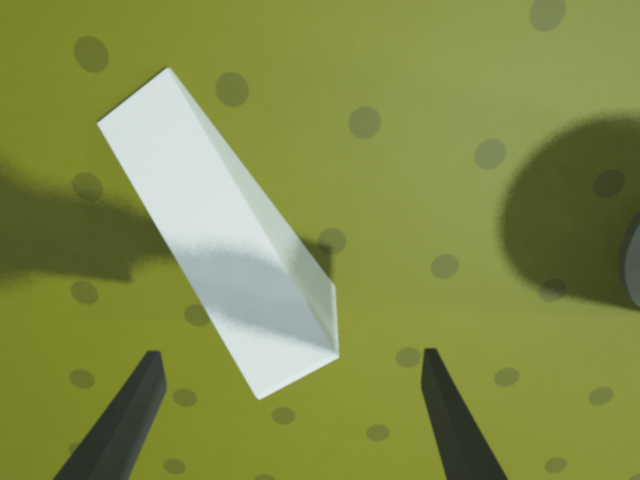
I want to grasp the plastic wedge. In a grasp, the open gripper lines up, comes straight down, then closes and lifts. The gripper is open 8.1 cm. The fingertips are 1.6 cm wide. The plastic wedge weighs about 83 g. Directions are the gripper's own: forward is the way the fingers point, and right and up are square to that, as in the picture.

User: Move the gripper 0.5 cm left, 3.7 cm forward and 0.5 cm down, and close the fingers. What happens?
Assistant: It's held firmly, and lifts cleanly.

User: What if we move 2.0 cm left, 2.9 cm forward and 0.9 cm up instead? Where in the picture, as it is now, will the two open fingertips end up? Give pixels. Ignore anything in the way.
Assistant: (130, 295) and (352, 293)

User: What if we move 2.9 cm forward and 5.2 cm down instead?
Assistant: (205, 420) and (397, 419)
